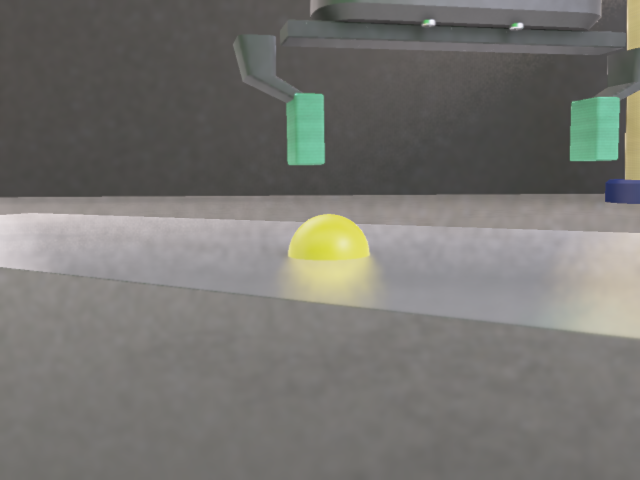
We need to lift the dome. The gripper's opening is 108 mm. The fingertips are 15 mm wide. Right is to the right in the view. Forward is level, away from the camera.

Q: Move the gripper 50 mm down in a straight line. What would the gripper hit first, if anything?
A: The dome
